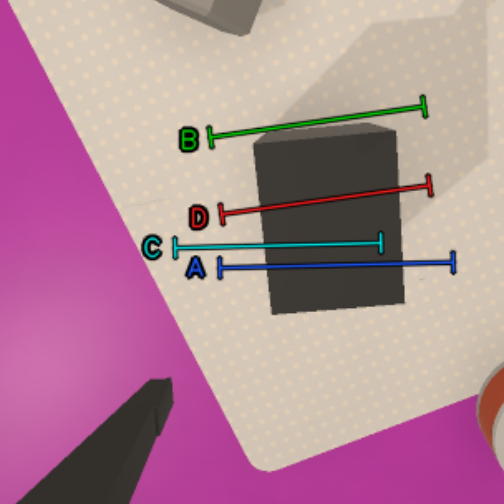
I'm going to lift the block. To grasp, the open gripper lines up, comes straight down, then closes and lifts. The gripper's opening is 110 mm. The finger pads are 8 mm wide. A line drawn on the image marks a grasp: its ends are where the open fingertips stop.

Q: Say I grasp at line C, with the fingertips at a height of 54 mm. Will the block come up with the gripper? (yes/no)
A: no
